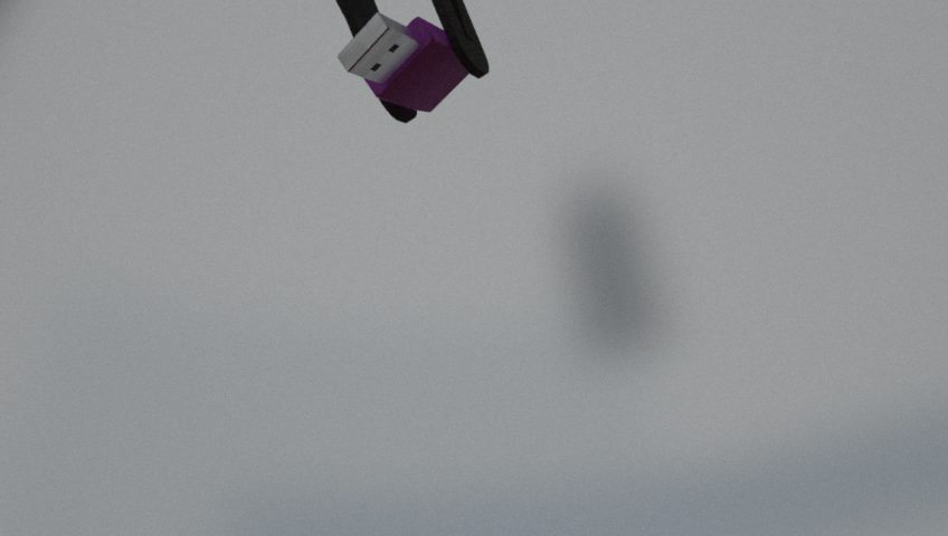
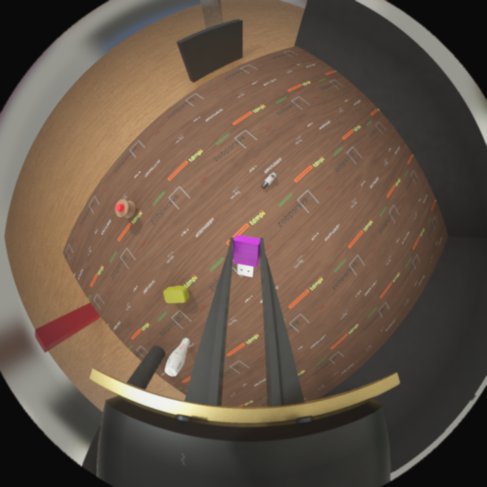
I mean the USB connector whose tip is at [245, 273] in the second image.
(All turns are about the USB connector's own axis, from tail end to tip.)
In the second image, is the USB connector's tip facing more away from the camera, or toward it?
away
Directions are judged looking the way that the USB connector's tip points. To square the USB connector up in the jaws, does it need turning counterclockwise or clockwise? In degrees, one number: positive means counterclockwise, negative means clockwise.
+13
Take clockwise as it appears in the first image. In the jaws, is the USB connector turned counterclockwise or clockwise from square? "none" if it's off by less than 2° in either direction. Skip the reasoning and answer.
counterclockwise
